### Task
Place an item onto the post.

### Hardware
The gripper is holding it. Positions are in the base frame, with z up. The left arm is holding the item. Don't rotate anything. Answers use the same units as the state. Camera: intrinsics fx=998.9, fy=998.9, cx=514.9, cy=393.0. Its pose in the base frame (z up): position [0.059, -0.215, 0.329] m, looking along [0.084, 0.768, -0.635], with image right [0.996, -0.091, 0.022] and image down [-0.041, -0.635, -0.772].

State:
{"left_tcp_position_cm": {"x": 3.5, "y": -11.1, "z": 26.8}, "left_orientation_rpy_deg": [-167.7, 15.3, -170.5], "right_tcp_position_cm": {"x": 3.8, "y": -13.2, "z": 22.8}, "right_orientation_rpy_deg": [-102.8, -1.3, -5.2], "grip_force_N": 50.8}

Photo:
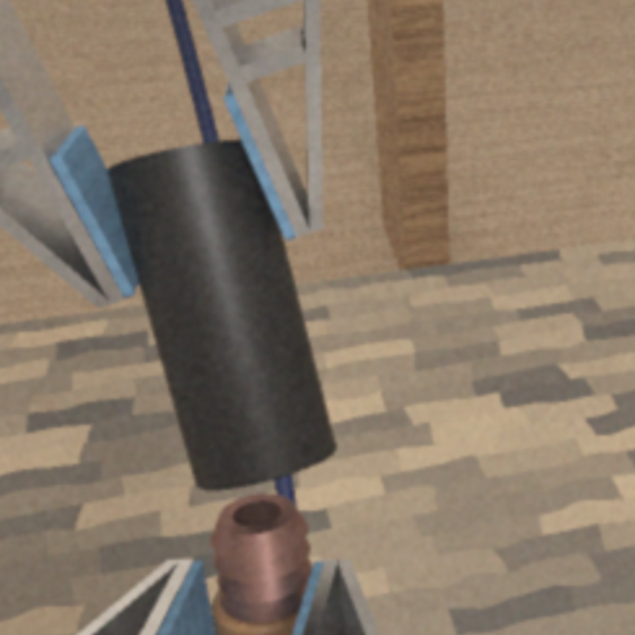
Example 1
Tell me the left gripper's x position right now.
3.5

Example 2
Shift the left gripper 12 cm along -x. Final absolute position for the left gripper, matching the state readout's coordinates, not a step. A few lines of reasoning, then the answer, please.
Now at {"x": 3.5, "y": -11.1, "z": 26.8}
Move by {"x": -12.0, "y": 0.0, "z": 0.0}
x: 3.5 - 12.0 = -8.5
y: -11.1 + 0.0 = -11.1
z: 26.8 + 0.0 = 26.8
Final answer: {"x": -8.5, "y": -11.1, "z": 26.8}

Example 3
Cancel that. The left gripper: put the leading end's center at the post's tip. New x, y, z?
{"x": 3.3, "y": -11.3, "z": 26.2}
